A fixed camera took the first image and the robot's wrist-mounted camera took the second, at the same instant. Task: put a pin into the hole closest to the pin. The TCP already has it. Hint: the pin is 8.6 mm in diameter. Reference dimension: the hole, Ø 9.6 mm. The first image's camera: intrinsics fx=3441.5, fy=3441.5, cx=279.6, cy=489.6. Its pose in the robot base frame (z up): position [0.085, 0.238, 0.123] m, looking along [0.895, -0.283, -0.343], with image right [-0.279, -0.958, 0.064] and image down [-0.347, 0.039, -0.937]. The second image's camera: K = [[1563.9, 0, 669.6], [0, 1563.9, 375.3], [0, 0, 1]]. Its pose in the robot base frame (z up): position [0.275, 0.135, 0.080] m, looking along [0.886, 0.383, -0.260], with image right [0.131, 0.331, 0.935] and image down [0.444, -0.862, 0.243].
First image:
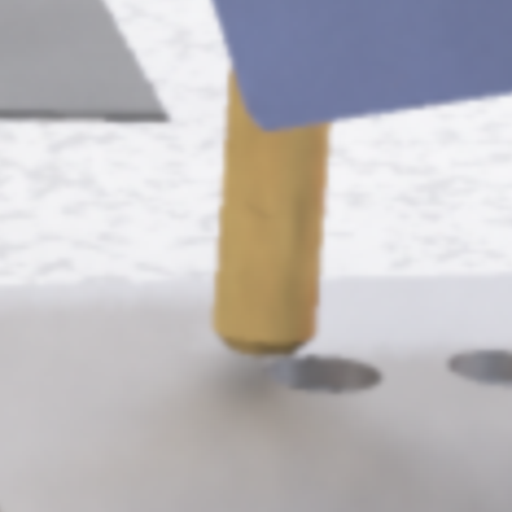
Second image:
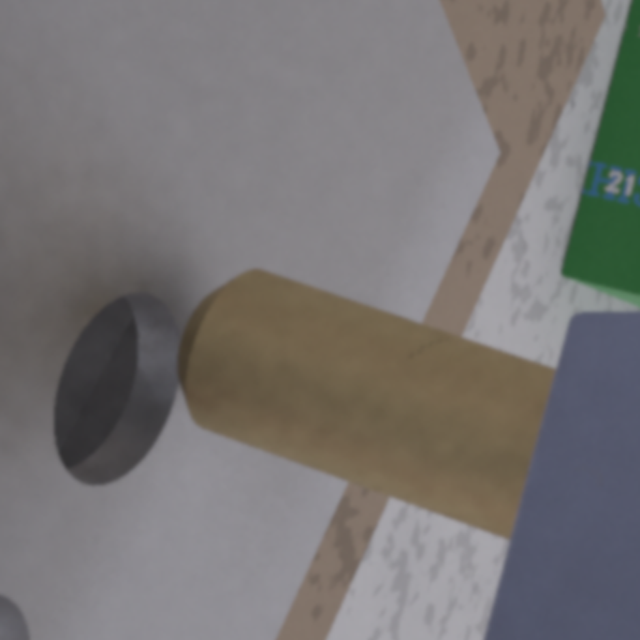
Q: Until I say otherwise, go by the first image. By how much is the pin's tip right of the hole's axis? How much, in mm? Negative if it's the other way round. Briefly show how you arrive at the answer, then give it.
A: Tip at (262, 349), hole at (323, 373)
Gap along the axis ≈ 1.4 mm
Pushed straight in, it lands at (261, 365)
Its miss has a component of 62.5 px left
Scale that way ≈ 12.19 px/mm
Offset = 62.5 / 12.19 = 5.1 mm
So: -5.1

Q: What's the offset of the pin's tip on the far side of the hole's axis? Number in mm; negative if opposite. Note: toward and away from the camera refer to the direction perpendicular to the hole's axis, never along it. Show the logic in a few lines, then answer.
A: The first image: tip at (262, 349), hole at (323, 373)
The second image: tip at (208, 340), hole at (121, 389)
Let g be the gap along the axis, d the offset away from the first image's camera, and s the offset to the right in the first image
s ≈ -5.1 mm
In the first image it looks 1.6 mm out along the axis: 0.95 g + 0.31 d = 1.6
In the second image it looks -3.6 mm across the axis (down is positive): 0.57 d + 0.82 s = -3.6
Solving: g = 1.4 mm, d = 1.0 mm
So: 1.0

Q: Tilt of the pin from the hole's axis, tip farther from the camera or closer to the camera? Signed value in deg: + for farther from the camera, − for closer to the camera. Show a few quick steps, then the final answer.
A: If it were straight, the pin would be seen about 72° from end-on
It's seen about 78° from end-on
Its rear end leans 78 - 72 = 6° farther from the camera, so its tip points closer to the camera
So: -6
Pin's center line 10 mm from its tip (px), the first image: (271, 229)
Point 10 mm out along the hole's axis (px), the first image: (332, 256)
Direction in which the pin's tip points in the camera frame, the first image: [-0.07, 0.97, 0.25]
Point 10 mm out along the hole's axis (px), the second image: (301, 442)
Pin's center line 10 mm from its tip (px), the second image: (385, 402)
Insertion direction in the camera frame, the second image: [-0.93, -0.24, 0.26]
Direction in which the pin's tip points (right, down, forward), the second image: [-0.93, -0.31, 0.19]
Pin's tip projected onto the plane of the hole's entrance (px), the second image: (185, 333)
